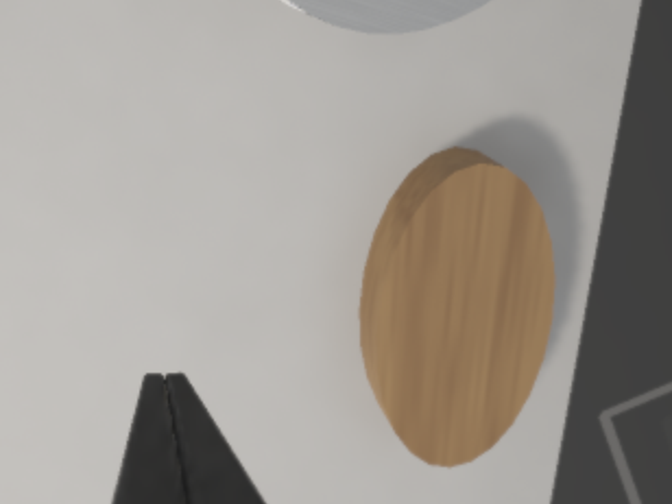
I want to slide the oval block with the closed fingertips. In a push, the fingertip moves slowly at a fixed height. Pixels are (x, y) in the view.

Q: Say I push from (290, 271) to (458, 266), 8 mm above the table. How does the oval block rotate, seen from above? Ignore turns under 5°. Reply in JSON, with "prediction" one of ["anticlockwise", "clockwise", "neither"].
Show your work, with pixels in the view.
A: In the view, it goes mostly right.
The center of mass is at (452, 314).
The push's line passes above the center of mass.
Pushing right, above the center of mass, turns it clockwise.
Answer: {"prediction": "clockwise"}
